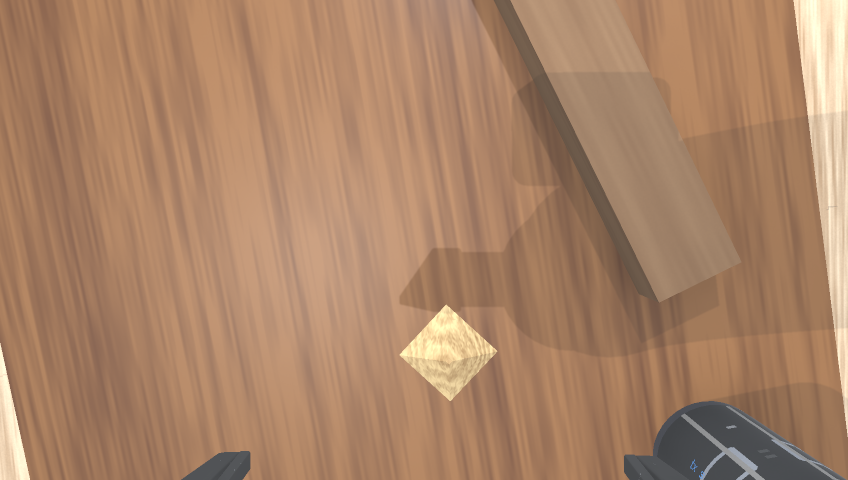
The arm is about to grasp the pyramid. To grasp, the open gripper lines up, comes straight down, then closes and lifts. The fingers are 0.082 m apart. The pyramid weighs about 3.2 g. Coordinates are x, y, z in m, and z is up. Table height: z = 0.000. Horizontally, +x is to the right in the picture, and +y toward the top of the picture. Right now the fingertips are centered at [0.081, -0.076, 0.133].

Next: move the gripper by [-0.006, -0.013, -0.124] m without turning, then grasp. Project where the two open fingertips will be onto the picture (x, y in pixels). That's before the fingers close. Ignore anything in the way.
[334, 357] and [512, 358]

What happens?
It slips out of the fingers as they lift.
